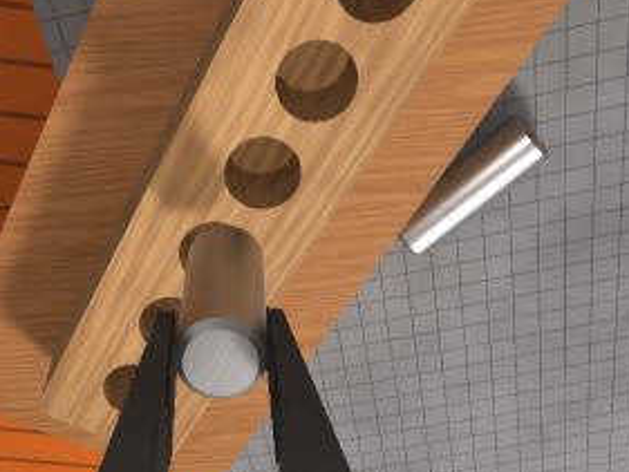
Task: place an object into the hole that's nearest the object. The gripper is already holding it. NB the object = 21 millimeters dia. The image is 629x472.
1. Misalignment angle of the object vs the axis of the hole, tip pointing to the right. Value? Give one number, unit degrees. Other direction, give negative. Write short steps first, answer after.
Tip at (225, 258)
50 mm back along its center line: (221, 342)
If it were straight, that would be at (224, 364)
The difference has a component of 3.2 px to the left
At about 4.28 px/mm, that's 3.2 / 4.28 = 0.7 mm
Its rear end leans asin(0.7 / 50) = 1° that way, so its tip points to the right
So: 1

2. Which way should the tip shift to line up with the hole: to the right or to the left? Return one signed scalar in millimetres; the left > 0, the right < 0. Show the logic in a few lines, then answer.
Tip at (225, 258), hole at (215, 254)
Gap along the axis ≈ 15.6 mm
Pushed straight in, it lands at (225, 231)
Its miss has a component of 10.1 px to the right
Scale that way ≈ 3.39 px/mm
Offset = 10.1 / 3.39 = 3.0 mm
So: 3.0

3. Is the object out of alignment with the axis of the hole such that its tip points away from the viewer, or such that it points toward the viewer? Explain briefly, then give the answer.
If it were straight, the object would be seen about 30° from end-on
It's seen about 23° from end-on
Its rear end leans 30 - 23 = 7° toward the viewer, so its tip points away from the viewer
So: Away

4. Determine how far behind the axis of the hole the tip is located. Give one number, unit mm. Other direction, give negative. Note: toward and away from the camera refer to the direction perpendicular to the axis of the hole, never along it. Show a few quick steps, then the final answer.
Tip at (225, 258), hole at (215, 254)
Gap along the axis ≈ 15.6 mm
Pushed straight in, it lands at (225, 231)
Its miss has a component of 23.2 px toward the viewer
Scale that way ≈ 3.01 px/mm
Offset = 23.2 / 3.01 = 7.7 mm
So: -7.7
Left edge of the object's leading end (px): (195, 257)
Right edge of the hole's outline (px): (251, 255)
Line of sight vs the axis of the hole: 30 deg
